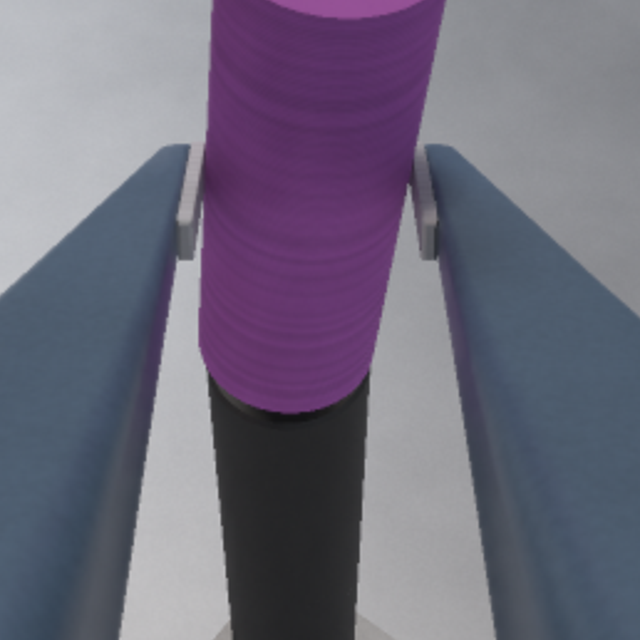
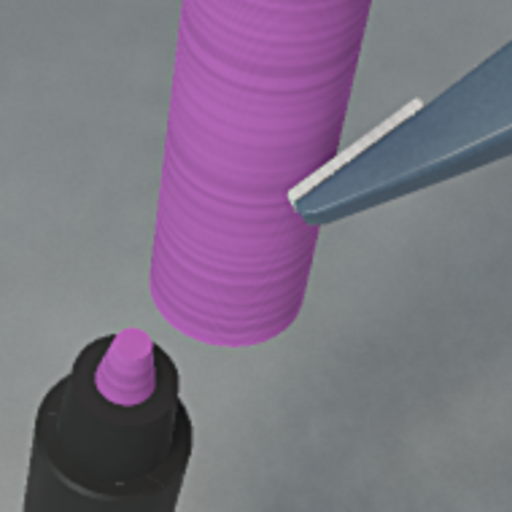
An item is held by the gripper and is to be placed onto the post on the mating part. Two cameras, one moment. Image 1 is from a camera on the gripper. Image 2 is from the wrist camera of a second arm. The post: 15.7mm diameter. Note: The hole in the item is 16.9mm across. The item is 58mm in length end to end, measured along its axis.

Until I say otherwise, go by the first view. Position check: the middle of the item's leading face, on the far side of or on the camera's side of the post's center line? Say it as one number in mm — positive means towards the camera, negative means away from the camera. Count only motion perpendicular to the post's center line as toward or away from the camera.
+13.8
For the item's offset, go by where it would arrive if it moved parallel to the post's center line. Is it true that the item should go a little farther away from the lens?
Yes
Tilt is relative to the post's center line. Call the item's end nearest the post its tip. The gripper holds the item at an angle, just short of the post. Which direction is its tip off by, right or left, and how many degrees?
Left, 4.6 degrees
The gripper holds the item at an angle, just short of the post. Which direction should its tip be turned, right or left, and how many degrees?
Right, 4.6 degrees
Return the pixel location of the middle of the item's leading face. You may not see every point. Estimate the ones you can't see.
(286, 337)
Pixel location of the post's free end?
(286, 255)
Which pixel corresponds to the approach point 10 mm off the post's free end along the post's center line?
(285, 202)
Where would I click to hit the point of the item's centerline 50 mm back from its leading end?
(327, 5)
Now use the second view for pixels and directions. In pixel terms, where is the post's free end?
(133, 343)
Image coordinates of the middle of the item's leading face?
(226, 286)
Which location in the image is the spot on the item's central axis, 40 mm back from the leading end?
(265, 58)
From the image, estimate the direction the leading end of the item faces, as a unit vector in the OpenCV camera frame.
[-0.05, 0.59, 0.81]
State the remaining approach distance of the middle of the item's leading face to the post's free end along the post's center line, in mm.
3.0 mm
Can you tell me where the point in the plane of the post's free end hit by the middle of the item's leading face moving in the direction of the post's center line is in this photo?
(222, 299)
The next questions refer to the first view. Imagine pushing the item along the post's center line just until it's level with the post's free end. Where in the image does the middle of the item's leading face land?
(286, 353)
